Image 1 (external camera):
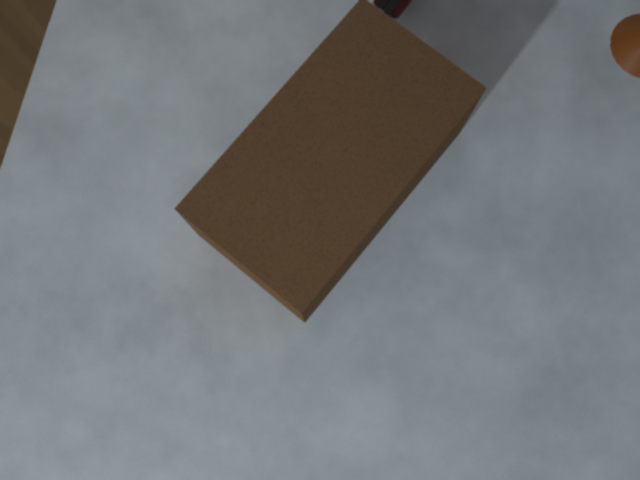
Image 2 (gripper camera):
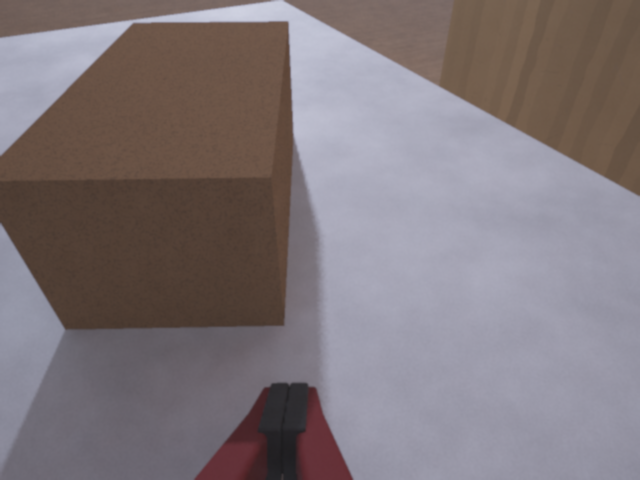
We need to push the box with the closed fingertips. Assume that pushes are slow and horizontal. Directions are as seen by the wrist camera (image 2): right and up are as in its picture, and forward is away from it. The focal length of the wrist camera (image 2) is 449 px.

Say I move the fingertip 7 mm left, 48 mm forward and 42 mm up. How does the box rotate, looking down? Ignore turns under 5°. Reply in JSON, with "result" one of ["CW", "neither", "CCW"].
{"result": "CCW"}

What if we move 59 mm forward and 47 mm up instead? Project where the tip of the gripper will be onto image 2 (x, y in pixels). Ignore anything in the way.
[298, 256]

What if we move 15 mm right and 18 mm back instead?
[336, 425]

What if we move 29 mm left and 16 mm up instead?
[203, 354]
